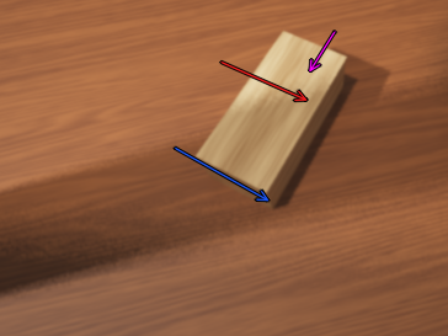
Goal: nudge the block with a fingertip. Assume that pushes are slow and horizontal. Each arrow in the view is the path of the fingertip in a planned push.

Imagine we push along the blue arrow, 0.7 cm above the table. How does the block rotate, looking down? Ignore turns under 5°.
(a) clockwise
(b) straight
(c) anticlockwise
c
